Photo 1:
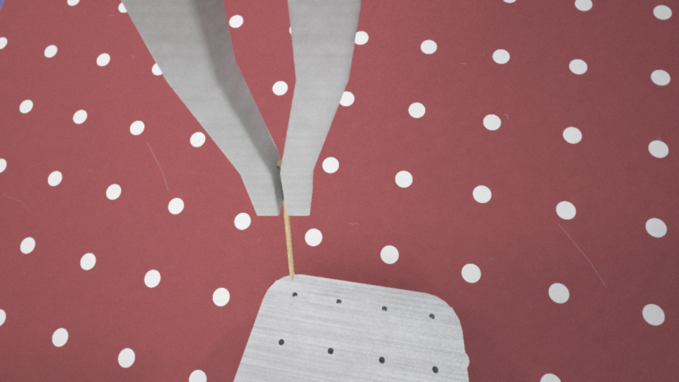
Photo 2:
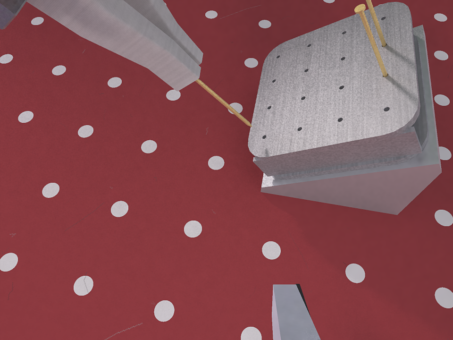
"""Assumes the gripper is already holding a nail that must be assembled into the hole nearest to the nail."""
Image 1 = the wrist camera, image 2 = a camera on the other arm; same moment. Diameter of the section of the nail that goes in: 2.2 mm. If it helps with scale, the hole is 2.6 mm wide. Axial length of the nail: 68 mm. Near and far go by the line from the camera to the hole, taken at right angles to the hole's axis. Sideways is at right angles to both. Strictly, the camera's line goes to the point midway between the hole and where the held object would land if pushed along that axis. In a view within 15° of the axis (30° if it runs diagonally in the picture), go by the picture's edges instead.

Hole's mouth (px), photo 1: [294, 294]
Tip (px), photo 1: [292, 280]
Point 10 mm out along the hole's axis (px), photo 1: [292, 285]
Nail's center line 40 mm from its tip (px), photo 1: [287, 220]
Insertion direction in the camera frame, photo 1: [0.00, 0.71, 0.71]
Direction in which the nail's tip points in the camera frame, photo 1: [-0.04, 0.81, 0.58]
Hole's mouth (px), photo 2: [264, 136]
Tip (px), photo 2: [252, 126]
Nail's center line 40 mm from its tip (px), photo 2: [203, 85]
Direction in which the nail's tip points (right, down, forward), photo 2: [0.68, 0.48, 0.55]
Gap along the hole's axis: 11.7 mm
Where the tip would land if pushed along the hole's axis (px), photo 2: [261, 137]
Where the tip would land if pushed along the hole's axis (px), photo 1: [295, 291]
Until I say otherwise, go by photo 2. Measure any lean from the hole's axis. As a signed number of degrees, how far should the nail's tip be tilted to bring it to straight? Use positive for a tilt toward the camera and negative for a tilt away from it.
-7°
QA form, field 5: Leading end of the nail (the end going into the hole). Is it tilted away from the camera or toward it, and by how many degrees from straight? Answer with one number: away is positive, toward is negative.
-7°
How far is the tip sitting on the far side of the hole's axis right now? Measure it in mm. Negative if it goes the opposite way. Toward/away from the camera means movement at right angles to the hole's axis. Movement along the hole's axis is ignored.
0.8
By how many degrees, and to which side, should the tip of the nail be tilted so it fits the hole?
7° to the left
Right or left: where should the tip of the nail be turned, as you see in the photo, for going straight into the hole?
left
